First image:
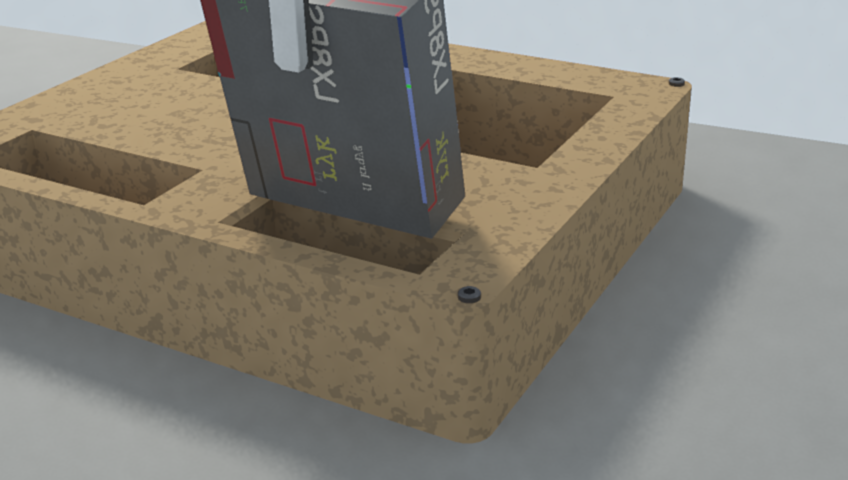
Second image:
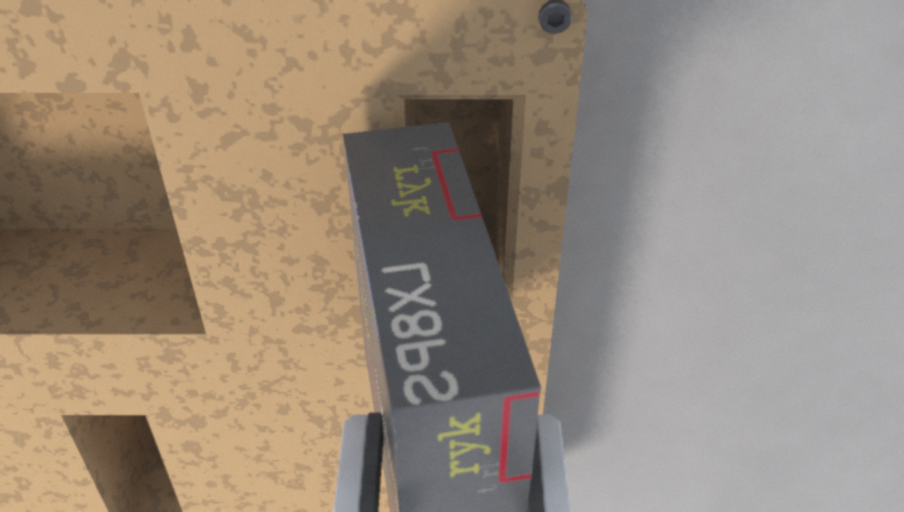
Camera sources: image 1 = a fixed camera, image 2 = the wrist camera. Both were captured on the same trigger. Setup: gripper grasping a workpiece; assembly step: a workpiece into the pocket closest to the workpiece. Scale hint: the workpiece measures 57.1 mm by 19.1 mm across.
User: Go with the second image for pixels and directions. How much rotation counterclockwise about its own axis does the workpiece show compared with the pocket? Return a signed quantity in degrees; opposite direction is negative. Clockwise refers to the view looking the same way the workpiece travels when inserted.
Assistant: 0.0
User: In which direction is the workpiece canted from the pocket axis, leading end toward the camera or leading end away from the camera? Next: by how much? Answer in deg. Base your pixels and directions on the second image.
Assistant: away, 0.5 degrees
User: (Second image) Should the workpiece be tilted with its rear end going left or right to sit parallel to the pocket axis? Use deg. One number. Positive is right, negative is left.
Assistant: -11.0
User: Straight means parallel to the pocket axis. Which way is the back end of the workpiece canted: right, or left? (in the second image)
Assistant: It's canted right.
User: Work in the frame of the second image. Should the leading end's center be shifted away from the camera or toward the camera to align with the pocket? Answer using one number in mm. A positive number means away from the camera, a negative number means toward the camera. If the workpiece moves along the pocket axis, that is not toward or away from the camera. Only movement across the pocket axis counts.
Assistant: -2.2
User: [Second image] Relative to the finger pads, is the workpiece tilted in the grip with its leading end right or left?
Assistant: left
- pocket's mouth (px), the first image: (339, 228)
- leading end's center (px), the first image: (355, 195)
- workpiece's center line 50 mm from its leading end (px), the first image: (324, 29)
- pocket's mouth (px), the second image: (458, 228)
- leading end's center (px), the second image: (402, 247)
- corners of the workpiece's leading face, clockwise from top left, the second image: (342, 133), (448, 121), (449, 338), (364, 350)
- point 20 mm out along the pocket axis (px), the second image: (458, 297)
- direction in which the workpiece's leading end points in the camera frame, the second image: [-0.19, -0.65, 0.73]
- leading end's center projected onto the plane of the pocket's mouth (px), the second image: (403, 234)
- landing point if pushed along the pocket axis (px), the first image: (356, 209)
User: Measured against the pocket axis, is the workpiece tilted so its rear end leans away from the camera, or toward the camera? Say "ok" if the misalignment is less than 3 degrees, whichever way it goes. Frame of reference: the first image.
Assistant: toward
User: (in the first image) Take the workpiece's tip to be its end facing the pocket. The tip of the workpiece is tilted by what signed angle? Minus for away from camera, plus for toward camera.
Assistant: -9.2°
